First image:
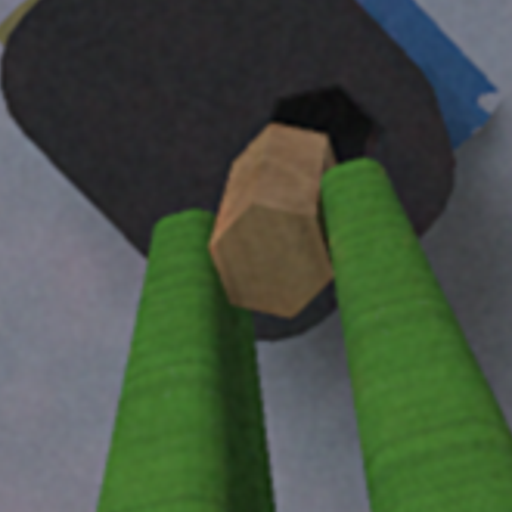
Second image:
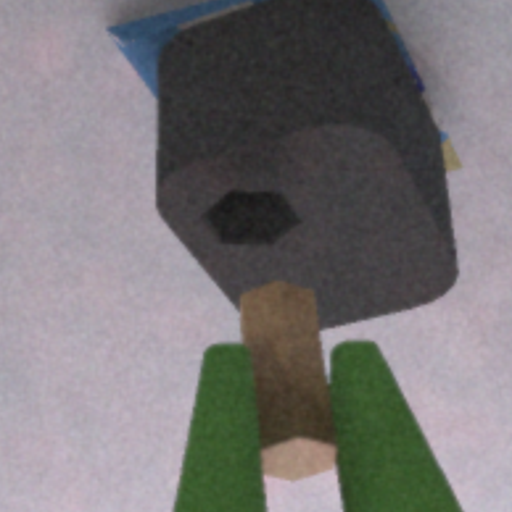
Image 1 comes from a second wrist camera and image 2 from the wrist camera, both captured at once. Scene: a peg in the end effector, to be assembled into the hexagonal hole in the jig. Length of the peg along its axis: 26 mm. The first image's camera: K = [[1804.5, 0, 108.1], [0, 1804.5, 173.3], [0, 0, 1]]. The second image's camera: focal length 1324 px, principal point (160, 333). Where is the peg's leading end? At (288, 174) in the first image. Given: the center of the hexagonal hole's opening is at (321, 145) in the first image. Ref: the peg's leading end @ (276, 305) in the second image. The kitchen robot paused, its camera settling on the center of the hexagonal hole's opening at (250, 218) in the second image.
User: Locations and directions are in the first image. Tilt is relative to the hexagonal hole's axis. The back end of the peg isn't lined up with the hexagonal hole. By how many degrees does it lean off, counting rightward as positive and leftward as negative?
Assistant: -3°
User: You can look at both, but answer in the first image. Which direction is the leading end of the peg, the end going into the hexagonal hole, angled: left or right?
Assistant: right
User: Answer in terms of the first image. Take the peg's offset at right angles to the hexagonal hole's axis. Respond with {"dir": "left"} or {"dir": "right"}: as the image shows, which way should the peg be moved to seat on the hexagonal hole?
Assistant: {"dir": "right"}
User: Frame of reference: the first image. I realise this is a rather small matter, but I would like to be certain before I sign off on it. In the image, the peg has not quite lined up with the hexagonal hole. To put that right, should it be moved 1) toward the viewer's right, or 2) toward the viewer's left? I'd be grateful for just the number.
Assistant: 1
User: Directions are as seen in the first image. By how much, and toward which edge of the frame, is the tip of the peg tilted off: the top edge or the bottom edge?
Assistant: 4° toward the top edge
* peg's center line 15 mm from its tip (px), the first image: (279, 221)
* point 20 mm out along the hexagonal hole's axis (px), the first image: (322, 189)
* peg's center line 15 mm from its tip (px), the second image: (287, 391)
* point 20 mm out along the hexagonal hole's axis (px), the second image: (254, 330)
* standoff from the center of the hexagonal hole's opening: 14.8 mm
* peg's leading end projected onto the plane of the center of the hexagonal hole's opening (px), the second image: (272, 224)
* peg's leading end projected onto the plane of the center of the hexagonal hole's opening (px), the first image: (290, 143)
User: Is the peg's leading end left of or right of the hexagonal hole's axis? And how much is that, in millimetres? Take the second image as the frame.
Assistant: 3.3 mm right
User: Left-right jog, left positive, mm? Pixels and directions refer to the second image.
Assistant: 3.3 mm
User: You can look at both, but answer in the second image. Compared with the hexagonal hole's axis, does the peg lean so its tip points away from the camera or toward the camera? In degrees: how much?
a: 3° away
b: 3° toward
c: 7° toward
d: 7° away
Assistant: a
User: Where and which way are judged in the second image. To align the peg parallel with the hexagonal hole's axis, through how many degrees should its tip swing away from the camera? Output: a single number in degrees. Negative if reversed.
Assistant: -3
